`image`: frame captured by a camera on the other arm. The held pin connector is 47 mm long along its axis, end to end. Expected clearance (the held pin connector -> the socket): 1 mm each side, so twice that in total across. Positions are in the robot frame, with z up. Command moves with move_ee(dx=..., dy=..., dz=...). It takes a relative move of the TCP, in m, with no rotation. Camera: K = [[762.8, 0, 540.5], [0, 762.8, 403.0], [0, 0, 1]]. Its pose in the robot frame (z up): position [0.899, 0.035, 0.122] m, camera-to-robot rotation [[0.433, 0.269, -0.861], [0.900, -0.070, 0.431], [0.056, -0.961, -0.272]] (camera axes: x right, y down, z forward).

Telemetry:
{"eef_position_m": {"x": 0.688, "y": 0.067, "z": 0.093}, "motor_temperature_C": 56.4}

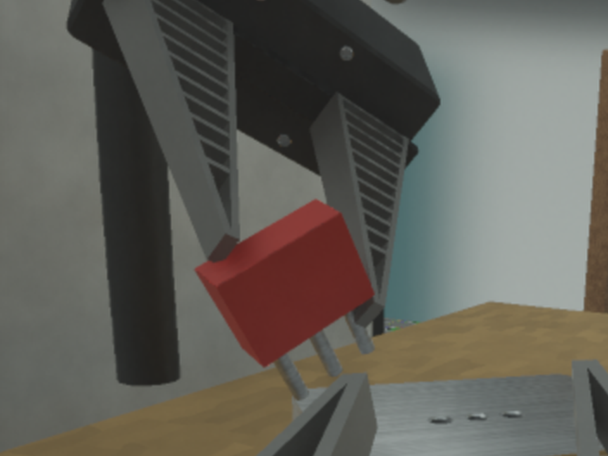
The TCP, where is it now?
{"x": 0.688, "y": 0.067, "z": 0.093}

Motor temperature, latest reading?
56.4 C
